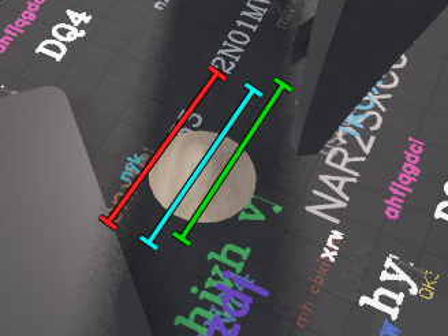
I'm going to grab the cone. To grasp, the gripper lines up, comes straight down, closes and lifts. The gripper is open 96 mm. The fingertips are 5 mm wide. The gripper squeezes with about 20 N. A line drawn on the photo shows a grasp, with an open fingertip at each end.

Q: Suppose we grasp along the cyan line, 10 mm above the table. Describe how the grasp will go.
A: It slips out of the fingers as they lift.
